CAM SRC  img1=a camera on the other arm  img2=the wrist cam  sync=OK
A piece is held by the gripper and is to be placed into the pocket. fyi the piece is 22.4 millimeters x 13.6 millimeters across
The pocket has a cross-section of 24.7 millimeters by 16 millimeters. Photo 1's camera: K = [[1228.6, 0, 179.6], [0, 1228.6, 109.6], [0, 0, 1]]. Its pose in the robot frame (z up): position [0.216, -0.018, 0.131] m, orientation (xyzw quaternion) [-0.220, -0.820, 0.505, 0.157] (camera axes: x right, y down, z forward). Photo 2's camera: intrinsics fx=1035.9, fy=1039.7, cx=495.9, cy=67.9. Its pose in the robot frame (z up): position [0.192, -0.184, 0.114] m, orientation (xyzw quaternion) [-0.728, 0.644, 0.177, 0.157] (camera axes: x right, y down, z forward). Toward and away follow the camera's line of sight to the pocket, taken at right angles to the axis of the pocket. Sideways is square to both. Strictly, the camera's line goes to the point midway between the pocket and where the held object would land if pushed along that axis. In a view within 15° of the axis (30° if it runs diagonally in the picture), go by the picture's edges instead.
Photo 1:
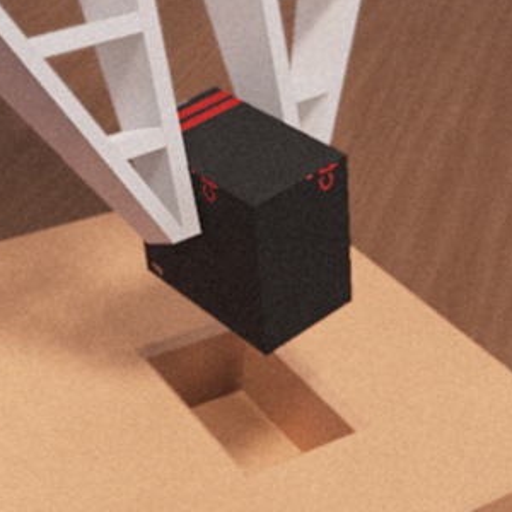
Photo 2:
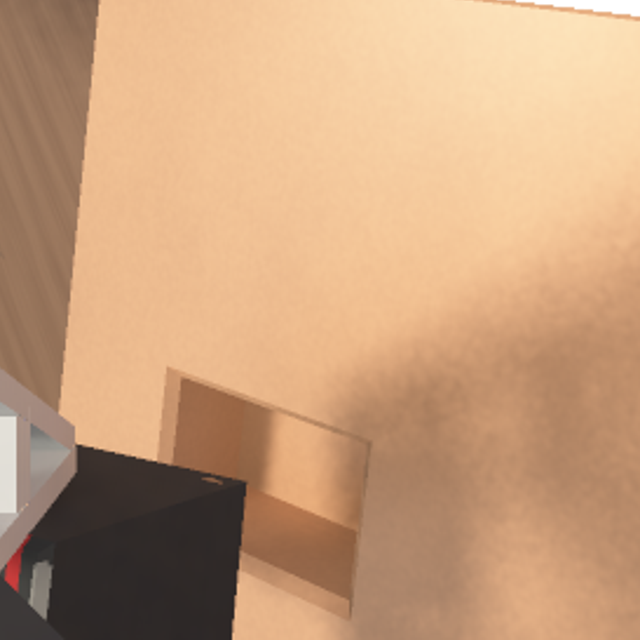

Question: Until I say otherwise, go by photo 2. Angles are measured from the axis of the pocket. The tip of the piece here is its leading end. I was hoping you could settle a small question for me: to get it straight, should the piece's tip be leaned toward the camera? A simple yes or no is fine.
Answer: Yes
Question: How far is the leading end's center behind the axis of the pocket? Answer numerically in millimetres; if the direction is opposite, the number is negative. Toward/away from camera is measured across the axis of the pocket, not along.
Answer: -0.8
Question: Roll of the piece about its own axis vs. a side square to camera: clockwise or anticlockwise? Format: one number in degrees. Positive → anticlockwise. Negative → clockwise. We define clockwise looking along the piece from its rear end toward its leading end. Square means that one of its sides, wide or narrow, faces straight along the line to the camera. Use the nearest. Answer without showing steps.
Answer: -24
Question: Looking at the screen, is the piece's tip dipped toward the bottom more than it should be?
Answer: Yes
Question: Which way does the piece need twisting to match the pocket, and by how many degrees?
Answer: Clockwise, 8°
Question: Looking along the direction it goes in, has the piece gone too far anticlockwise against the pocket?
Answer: Yes
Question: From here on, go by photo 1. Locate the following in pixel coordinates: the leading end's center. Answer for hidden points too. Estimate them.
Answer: (247, 289)
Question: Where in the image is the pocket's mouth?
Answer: (247, 386)
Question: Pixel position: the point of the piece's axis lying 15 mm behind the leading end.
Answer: (237, 187)
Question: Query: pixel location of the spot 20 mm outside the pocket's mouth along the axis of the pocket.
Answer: (257, 253)
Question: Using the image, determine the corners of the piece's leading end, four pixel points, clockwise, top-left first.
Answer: (155, 273), (229, 231), (344, 305), (267, 355)
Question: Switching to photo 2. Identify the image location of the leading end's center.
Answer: (146, 536)
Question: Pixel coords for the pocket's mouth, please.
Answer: (253, 487)
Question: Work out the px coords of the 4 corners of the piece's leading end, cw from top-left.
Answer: (70, 447), (245, 486), (230, 636), (54, 582)
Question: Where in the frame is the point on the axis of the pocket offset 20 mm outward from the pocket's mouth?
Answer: (99, 570)
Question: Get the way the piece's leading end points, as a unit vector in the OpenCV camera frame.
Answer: [0.43, 0.15, 0.89]
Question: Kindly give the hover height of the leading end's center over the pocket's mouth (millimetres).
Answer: 15.0
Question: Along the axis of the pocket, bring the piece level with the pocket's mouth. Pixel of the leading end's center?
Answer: (256, 478)
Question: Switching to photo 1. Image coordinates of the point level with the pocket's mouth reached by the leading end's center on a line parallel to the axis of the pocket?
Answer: (240, 387)
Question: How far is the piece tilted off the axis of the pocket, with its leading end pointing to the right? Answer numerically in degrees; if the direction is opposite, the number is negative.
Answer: 7
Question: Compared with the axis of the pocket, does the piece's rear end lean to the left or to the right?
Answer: left
